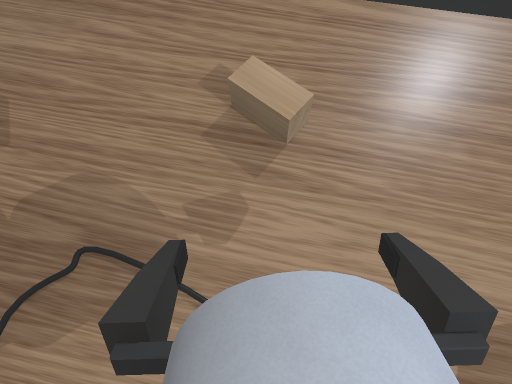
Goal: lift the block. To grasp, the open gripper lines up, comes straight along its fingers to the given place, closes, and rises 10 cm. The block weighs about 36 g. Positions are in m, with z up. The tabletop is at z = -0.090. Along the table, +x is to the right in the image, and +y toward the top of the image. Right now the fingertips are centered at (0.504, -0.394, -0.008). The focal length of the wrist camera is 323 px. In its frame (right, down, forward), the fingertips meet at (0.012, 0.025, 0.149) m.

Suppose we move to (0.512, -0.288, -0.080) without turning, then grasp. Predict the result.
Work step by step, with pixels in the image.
Open fingertips: (228, 135) and (340, 131)
Their height above the table: 0.010 m
Way in: clear.
The fingers overlap it by 0.010 m from their tips.
They meet a corner or a slope.
That's too steep for friction to hold.
Answer: It slips out as the fingers close.

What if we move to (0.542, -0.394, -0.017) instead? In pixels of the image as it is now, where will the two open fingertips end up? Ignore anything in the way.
(269, 251) and (454, 245)

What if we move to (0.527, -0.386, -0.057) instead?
(243, 251) and (389, 246)

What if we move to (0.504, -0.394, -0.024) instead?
(193, 255) and (369, 249)

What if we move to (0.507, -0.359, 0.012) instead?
(191, 159) and (391, 152)
